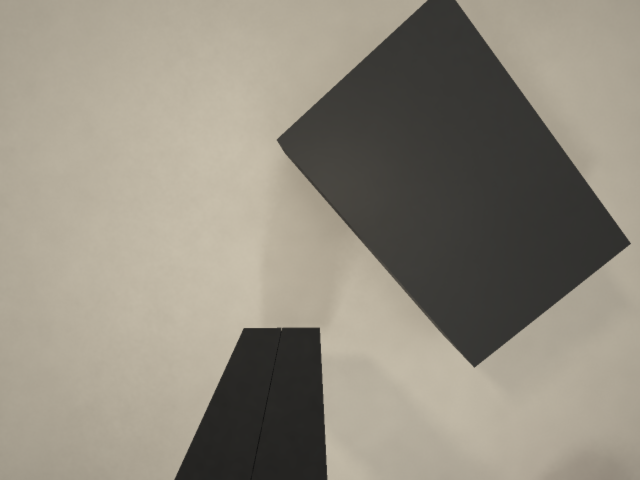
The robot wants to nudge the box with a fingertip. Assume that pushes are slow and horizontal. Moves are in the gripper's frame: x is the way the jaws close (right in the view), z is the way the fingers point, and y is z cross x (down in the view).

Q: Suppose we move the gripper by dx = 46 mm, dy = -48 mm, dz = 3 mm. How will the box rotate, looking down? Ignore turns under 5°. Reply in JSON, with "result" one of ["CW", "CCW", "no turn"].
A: {"result": "no turn"}
